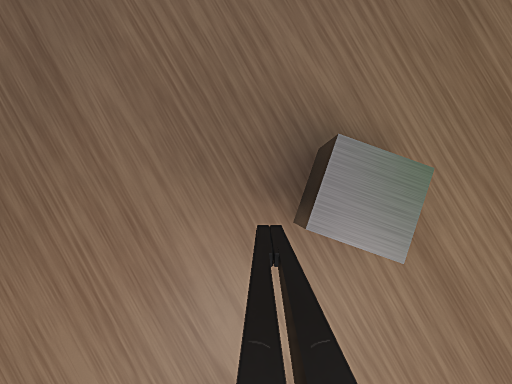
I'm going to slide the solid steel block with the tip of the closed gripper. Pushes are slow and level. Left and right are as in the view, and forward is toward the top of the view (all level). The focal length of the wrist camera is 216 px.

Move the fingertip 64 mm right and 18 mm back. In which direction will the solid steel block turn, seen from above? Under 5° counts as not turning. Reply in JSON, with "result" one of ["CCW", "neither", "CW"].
{"result": "neither"}

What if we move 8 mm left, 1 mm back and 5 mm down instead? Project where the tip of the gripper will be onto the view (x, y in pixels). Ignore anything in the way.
(255, 231)

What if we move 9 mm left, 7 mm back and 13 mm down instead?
(252, 238)

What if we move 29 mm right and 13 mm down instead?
(313, 227)
